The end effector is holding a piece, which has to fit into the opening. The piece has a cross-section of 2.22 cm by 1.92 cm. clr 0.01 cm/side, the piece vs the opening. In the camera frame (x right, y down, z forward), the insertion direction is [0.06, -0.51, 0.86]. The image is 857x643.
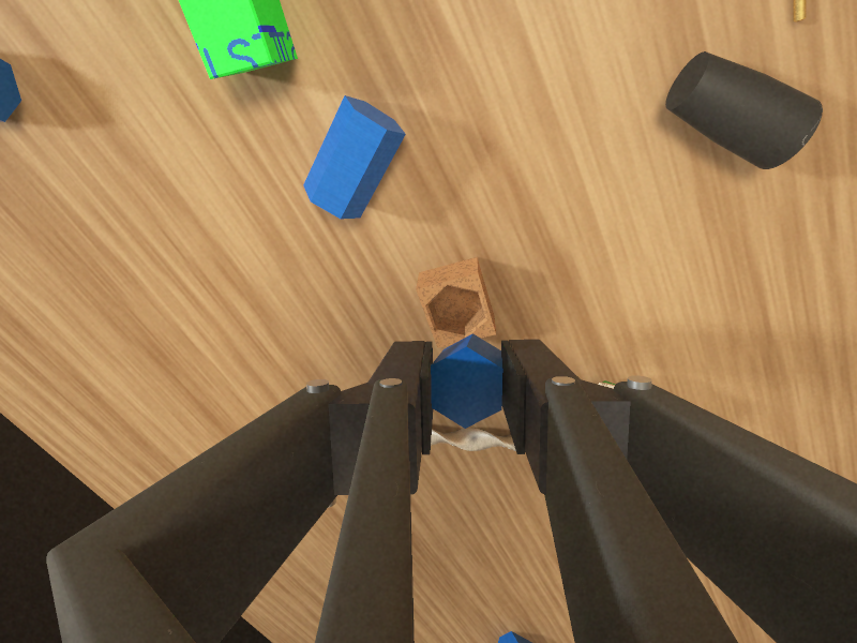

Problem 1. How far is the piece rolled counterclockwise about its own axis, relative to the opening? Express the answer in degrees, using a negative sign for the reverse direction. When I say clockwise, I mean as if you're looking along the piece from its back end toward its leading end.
-15.9

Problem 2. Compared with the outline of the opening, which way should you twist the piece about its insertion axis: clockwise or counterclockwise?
Twist it counterclockwise.

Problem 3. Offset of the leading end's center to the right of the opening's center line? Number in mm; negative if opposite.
+5

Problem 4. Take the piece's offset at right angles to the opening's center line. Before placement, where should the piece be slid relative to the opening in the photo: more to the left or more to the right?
It should be slid more to the left.

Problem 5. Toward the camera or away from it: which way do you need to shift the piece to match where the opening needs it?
Toward

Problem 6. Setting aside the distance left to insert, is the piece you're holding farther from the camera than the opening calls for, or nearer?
Farther

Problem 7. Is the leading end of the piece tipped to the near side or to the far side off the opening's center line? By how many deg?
26.0° to the far side

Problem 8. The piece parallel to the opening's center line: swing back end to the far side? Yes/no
yes

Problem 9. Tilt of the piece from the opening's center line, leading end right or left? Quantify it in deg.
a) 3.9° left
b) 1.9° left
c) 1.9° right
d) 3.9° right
d
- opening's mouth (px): (456, 312)
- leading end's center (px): (472, 366)
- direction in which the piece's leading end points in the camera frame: [0.14, -0.08, 0.99]

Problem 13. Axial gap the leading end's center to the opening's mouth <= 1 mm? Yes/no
no
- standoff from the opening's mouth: 28 mm
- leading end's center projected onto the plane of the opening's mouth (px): (471, 323)
